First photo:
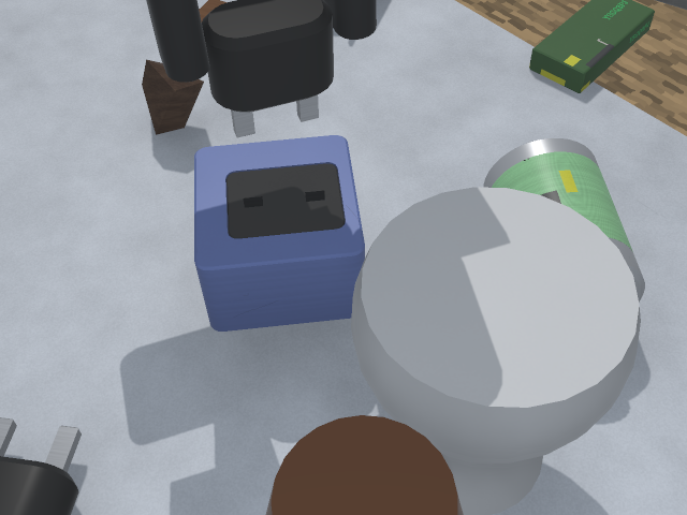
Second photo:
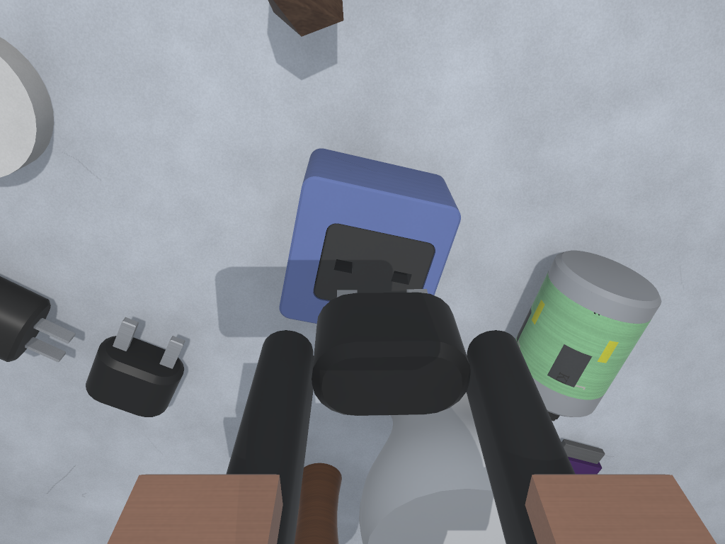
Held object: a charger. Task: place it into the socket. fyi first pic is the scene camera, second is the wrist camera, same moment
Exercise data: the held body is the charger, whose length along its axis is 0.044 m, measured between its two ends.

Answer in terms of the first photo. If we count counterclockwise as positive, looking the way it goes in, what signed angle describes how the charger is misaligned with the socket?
13°
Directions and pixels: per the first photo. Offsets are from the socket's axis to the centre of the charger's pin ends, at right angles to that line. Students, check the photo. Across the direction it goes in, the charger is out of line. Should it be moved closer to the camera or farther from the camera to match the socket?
Closer
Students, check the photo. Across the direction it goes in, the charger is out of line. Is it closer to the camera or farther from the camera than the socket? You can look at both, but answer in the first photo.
Farther
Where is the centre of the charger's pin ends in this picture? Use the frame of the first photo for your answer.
(276, 125)
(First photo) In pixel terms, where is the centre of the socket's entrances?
(284, 199)
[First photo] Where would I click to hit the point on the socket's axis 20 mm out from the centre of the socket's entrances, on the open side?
(279, 158)
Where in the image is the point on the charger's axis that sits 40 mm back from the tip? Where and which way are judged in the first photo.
(267, 23)
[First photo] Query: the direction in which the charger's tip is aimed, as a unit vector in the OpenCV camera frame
[0.01, 0.63, 0.77]
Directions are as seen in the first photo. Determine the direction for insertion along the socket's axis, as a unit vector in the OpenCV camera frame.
[0.02, 0.63, 0.78]
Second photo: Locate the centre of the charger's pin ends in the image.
(381, 294)
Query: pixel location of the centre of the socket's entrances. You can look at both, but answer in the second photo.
(373, 272)
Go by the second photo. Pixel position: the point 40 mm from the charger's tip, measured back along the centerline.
(391, 377)
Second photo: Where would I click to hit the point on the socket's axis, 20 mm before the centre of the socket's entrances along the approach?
(374, 300)
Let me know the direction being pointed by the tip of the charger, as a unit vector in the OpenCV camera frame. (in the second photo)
[-0.02, -0.48, 0.88]
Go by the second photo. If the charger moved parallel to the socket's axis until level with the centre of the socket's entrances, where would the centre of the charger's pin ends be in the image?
(378, 254)
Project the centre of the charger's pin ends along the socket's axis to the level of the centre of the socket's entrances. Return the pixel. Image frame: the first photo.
(283, 183)
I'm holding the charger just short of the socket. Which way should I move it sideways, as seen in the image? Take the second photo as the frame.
Left.
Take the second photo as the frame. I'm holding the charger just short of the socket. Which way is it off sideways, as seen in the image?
Right.
